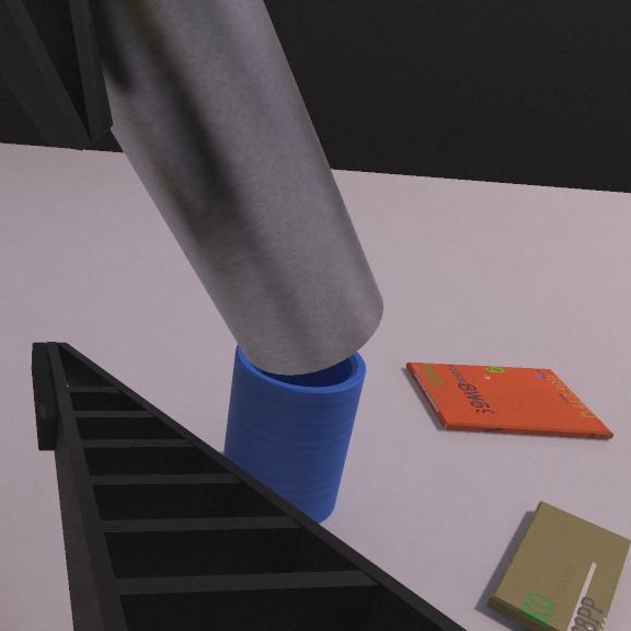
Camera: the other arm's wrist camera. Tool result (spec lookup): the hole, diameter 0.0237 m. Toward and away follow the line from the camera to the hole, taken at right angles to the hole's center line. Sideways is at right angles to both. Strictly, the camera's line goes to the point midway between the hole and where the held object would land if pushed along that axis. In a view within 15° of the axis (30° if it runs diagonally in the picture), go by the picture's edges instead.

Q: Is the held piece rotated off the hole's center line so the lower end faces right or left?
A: right

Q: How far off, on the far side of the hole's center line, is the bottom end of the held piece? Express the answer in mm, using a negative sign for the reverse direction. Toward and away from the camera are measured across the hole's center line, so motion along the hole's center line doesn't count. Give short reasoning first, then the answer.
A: Lower end at x=311, y=328, hole at x=299, y=356
Gap along the axis ≈ 27.6 mm
Pushed straight in, it lands at x=288, y=459
Its miss has a component of 101.8 px to the near side
Scale that way ≈ 2.66 px/mm
Offset = 101.8 / 2.66 = 38.3 mm
Answer: -38.3

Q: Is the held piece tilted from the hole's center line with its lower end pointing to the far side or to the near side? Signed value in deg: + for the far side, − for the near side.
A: 20

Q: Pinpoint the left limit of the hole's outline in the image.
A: x=248, y=347

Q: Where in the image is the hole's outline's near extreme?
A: x=294, y=382

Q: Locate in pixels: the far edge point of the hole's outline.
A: x=303, y=332

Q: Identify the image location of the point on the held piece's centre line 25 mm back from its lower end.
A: x=253, y=211

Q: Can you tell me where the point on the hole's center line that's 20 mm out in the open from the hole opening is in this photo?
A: x=313, y=278

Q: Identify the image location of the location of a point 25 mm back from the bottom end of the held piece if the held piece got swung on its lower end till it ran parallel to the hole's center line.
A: x=338, y=179
